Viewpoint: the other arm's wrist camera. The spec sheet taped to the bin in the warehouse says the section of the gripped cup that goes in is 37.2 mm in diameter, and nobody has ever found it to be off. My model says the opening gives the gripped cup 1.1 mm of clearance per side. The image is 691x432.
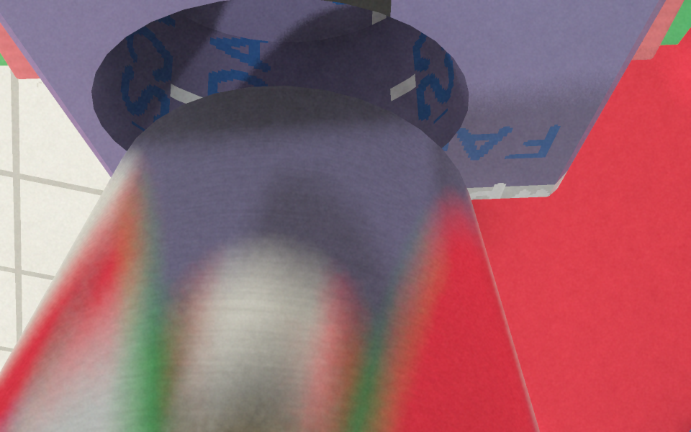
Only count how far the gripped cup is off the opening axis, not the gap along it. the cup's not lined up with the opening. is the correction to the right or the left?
to the left

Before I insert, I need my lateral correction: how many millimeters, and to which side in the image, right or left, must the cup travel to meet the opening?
0.9 mm, left

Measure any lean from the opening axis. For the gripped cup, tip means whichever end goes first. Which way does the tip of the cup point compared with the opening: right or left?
Right

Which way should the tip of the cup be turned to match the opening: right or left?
Left

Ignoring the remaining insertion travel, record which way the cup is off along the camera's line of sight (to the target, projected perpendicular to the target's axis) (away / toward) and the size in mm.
Away, 2.7 mm

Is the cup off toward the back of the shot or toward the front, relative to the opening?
Toward the back

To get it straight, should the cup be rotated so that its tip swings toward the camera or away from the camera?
Toward the camera

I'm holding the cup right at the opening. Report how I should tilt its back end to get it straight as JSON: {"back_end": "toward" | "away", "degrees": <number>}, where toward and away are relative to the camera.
{"back_end": "away", "degrees": 19.9}

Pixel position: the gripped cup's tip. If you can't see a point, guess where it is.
[293, 229]

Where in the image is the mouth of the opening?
[284, 118]

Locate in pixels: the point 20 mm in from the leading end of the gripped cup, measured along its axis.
[274, 402]

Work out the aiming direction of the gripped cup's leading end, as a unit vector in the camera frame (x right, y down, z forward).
[0.03, -0.73, 0.68]

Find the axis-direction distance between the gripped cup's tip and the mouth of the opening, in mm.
11.9 mm

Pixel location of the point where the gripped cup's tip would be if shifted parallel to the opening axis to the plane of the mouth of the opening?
[292, 130]
